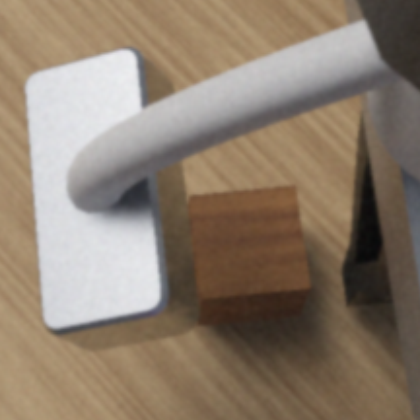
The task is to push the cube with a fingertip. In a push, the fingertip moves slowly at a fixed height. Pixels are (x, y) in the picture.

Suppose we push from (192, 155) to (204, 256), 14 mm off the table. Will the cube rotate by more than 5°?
Yes
